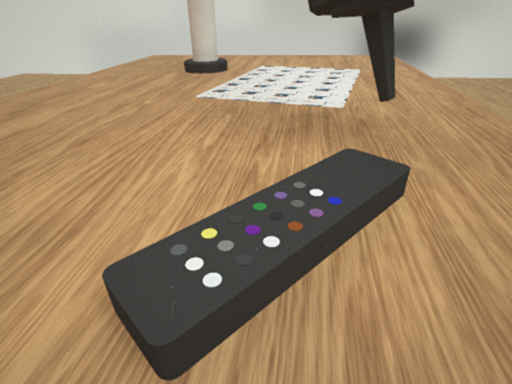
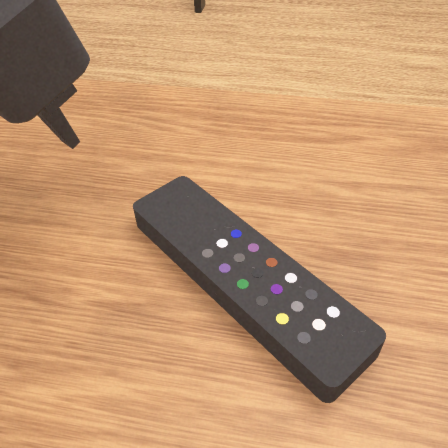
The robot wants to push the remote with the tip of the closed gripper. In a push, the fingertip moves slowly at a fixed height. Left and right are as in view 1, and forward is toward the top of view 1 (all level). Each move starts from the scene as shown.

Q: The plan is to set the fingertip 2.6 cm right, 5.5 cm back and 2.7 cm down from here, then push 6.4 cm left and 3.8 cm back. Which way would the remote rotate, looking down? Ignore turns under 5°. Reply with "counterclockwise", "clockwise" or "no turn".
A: no turn

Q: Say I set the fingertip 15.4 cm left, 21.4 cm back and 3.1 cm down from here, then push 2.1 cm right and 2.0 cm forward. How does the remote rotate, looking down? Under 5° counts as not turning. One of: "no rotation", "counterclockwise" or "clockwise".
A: no rotation

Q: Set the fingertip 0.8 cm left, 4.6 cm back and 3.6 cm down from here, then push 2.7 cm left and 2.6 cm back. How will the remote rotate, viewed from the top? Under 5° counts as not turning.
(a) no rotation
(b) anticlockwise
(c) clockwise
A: a

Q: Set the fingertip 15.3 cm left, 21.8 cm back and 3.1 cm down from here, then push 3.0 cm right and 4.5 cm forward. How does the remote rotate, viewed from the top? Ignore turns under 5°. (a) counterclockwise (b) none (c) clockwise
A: b

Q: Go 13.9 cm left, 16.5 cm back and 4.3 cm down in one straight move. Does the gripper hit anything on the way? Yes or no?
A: Yes

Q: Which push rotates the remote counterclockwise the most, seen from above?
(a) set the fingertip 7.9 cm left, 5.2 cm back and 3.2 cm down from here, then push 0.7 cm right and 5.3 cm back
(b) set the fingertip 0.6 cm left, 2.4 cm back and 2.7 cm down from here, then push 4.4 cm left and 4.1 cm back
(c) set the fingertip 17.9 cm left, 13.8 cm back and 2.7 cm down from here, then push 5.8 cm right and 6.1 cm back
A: (c)

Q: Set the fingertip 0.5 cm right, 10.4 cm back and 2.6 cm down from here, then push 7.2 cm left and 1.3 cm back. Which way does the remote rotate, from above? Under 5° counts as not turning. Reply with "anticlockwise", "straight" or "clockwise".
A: anticlockwise

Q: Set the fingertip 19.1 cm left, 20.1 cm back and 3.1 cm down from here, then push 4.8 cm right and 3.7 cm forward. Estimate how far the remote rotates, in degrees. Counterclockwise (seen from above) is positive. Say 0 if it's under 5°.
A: 0
